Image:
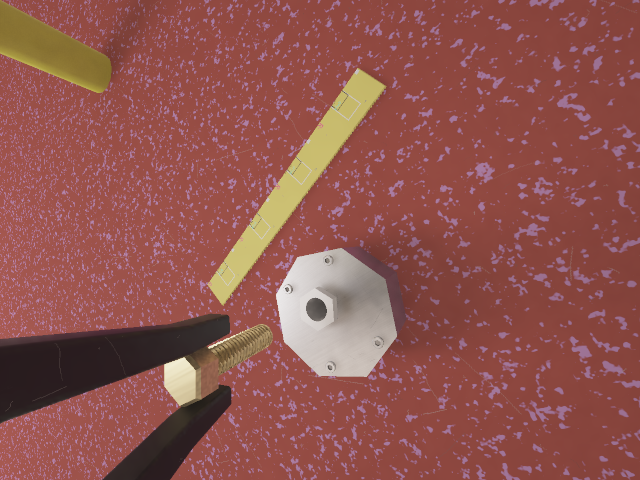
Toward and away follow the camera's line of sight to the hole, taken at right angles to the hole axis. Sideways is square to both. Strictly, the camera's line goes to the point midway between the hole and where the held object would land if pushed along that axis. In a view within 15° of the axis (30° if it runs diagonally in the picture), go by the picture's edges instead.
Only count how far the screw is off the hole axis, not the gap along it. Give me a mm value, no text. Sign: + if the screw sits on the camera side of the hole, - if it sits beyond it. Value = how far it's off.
-22.3

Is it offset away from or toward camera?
Away
